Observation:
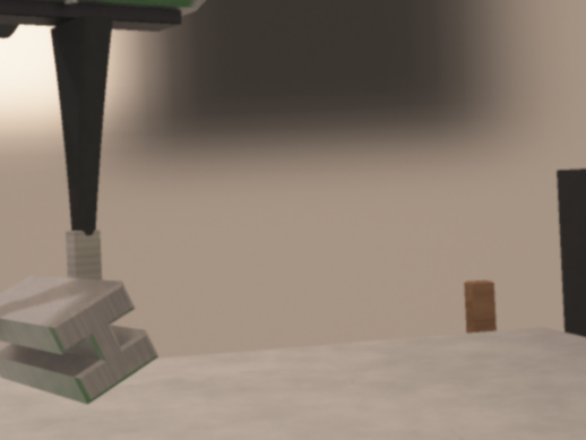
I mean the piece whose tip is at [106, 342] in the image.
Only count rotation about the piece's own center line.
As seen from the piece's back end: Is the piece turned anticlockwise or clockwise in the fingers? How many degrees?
25 degrees clockwise
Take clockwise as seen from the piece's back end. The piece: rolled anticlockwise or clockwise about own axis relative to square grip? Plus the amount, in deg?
25 degrees clockwise
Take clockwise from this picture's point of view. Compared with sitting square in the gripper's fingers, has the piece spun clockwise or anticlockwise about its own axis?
anticlockwise
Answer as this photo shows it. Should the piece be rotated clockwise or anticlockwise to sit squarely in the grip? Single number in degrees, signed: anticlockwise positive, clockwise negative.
-25
